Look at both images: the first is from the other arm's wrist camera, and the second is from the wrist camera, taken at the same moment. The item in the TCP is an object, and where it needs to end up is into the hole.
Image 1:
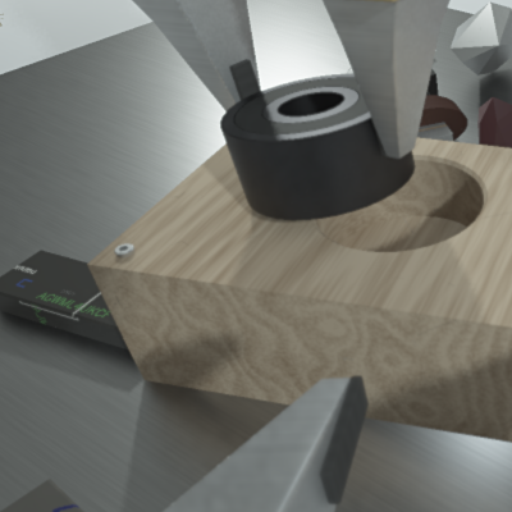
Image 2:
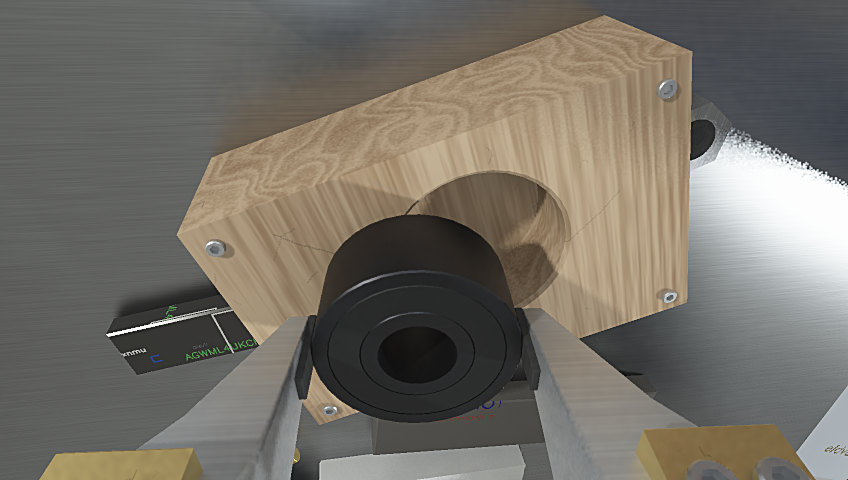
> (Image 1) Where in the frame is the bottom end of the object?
(332, 178)
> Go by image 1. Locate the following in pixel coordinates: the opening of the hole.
(400, 199)
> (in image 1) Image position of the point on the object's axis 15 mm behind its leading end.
(316, 122)
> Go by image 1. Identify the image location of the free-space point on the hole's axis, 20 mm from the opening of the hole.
(389, 127)
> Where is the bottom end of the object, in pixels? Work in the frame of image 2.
(415, 292)
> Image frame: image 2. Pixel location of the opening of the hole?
(480, 255)
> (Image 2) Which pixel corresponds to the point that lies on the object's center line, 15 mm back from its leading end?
(416, 339)
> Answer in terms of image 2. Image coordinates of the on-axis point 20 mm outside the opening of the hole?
(505, 313)
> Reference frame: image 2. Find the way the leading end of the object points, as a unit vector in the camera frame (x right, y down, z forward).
[-0.03, -0.54, 0.84]
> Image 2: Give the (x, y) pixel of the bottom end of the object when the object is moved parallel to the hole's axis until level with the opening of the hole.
(412, 281)
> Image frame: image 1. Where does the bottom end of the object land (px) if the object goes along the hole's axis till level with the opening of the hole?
(335, 192)
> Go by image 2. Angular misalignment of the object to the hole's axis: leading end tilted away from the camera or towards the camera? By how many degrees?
away, 3°
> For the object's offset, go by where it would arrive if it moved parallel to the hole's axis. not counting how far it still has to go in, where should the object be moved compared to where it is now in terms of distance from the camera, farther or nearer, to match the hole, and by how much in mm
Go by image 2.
nearer, 1.1 mm
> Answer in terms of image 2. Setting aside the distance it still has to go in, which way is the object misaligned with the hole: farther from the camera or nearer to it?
Farther
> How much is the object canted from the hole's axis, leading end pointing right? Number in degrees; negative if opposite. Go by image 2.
6
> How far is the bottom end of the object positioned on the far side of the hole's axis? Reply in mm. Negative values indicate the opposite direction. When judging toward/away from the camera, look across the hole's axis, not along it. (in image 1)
7.6
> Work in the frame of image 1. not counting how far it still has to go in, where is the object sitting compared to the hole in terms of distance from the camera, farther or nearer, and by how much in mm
farther, 7.6 mm
